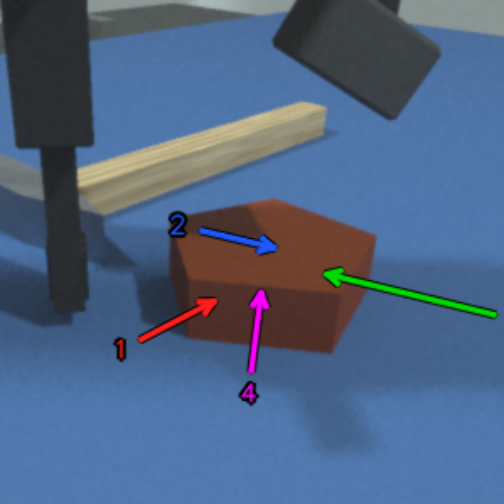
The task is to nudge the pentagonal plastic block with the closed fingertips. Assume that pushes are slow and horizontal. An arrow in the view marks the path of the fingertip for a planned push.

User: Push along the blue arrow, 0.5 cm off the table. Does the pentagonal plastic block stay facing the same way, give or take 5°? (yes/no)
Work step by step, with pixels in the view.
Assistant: The push goes from (201, 230) to (273, 247).
In the view, it goes mostly right.
The center of mass is at (266, 269). Projected to the push's height, it's at (265, 285).
The push's line passes above the center of mass.
Pushing right, above the center of mass, turns it clockwise.
Answer: no
